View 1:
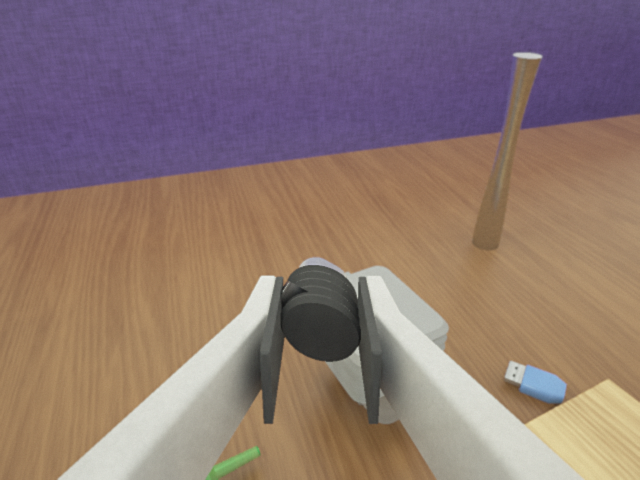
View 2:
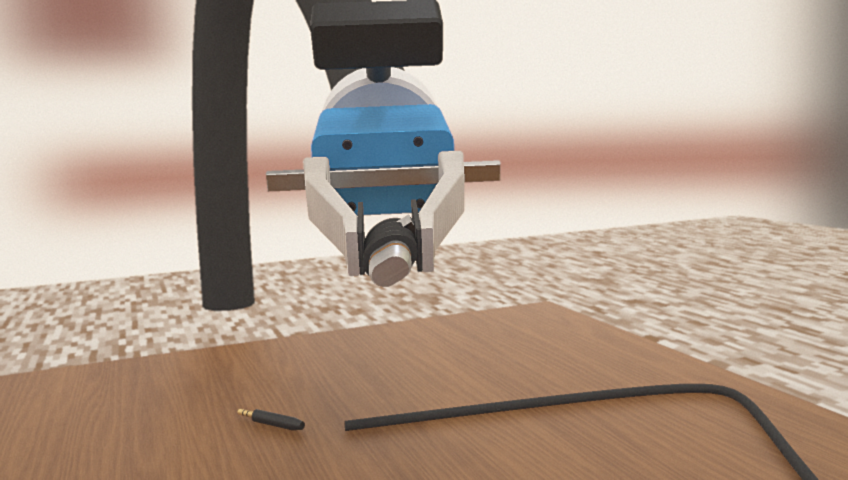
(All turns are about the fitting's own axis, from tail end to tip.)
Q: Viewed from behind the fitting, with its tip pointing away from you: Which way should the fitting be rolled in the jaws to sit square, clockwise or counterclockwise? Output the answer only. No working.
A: counterclockwise
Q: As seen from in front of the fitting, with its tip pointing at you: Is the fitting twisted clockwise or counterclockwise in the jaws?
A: counterclockwise
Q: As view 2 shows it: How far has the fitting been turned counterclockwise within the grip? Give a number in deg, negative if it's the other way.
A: 31
